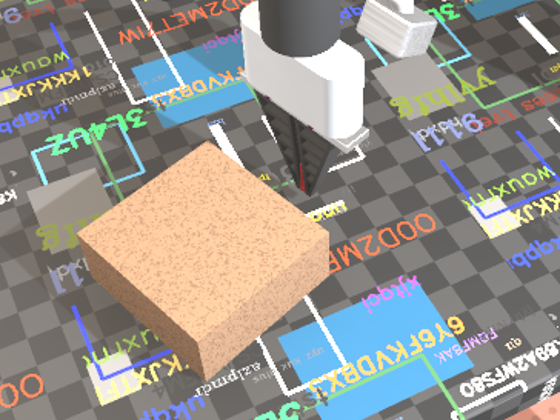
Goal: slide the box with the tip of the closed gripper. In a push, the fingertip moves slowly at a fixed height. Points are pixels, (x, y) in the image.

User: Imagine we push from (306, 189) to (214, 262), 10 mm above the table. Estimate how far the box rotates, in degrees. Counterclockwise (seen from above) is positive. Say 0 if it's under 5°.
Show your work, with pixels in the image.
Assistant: In the image, it goes mostly left.
The center of mass is at (207, 255). Projected to the push's height, it's at (209, 266).
The push's line passes through the center of mass.
Pushing left, through the center of mass, slides it with almost no turn.
Answer: 0
